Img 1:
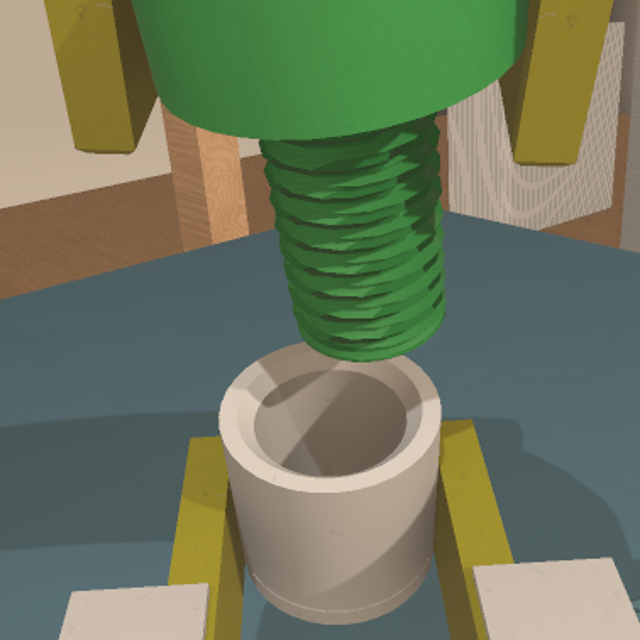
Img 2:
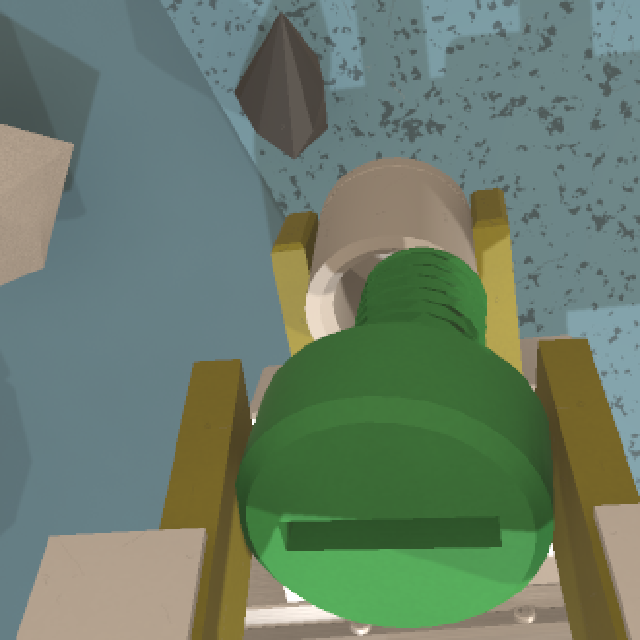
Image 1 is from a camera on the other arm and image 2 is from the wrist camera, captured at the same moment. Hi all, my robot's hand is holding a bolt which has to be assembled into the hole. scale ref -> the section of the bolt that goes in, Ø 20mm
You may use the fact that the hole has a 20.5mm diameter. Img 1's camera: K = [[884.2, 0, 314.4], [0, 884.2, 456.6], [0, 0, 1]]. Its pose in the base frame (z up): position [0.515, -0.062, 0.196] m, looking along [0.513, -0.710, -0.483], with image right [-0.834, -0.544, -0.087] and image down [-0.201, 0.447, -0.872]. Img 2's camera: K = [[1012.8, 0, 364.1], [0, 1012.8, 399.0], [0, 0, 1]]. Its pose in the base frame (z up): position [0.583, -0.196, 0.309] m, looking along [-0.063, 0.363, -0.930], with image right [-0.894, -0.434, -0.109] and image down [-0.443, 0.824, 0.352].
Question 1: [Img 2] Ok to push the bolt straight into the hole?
Not yet. Swing the bolt's tail end 5 degrees right, pivoting on its leading end. Shift the bolt 5.0 mm left and 8.3 mm away from the camera. Then guide it straight in.

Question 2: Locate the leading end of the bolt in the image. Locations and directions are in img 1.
(371, 316)

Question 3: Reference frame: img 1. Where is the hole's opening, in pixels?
(329, 409)

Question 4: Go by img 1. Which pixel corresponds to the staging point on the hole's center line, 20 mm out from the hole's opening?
(320, 283)

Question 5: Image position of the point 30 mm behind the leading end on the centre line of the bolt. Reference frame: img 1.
(343, 90)

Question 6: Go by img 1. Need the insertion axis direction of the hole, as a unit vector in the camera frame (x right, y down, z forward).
[0.06, 0.69, 0.72]

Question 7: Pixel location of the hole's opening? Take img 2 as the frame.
(392, 312)

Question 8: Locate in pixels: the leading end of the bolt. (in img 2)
(424, 299)

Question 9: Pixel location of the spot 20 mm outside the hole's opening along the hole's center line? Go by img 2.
(389, 384)

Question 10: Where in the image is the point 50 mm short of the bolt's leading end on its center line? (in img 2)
(389, 531)

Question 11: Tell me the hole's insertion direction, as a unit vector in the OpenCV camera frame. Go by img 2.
[0.04, -0.62, 0.79]

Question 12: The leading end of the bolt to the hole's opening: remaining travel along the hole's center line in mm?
9.0 mm

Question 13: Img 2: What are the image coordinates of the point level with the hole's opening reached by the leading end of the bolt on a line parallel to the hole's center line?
(424, 270)

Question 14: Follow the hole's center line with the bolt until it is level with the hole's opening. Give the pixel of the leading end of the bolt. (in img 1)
(372, 368)
